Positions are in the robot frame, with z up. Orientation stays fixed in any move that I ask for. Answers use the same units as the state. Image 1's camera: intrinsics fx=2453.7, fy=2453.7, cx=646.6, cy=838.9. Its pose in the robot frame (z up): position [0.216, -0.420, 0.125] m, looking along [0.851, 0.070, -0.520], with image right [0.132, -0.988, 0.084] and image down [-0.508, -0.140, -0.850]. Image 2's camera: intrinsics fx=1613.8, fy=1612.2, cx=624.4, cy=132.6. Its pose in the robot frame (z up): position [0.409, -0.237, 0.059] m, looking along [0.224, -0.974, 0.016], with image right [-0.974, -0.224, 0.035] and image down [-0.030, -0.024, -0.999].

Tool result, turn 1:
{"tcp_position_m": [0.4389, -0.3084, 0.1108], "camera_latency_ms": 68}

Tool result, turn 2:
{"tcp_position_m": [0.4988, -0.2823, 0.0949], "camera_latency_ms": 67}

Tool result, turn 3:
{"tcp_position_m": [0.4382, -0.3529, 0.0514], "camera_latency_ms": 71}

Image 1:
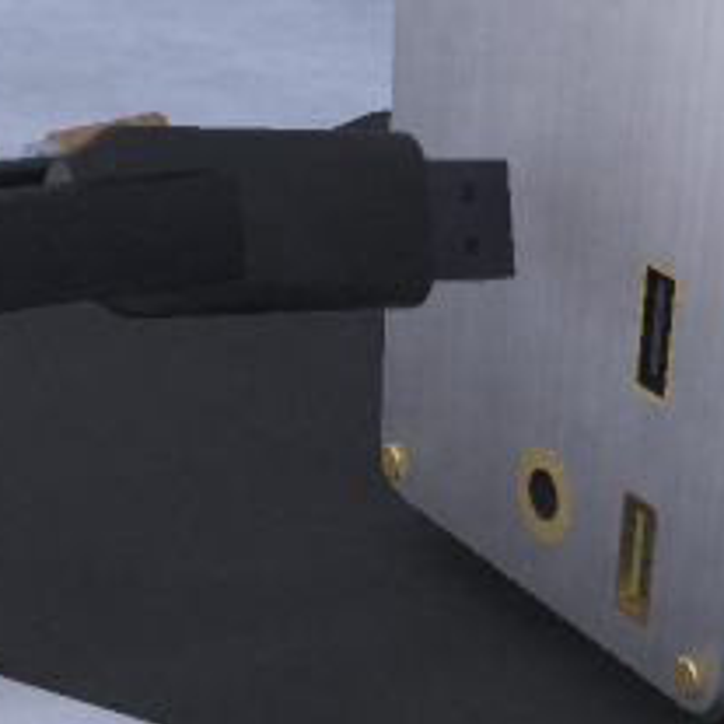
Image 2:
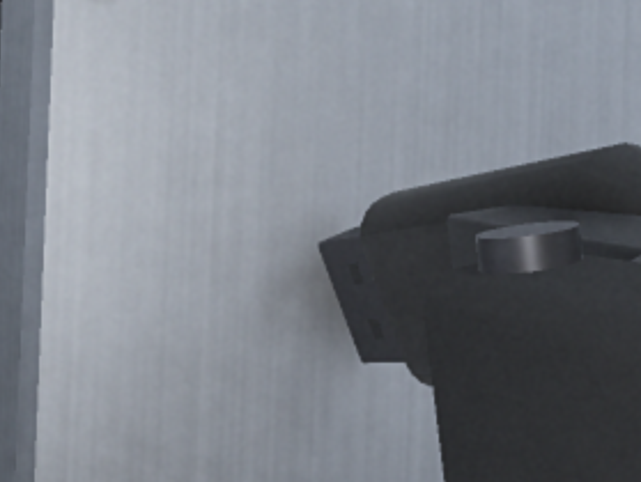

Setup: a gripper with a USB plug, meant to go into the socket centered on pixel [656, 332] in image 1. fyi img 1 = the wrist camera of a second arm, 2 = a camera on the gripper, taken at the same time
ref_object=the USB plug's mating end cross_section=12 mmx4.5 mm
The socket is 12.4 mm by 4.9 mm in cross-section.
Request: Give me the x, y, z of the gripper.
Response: [0.4382, -0.3529, 0.0514]
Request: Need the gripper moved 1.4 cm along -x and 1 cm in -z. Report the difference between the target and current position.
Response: [-0.0140, 0.0000, -0.0100]
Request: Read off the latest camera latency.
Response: 71 ms
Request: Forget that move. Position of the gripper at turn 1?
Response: [0.4389, -0.3084, 0.1108]
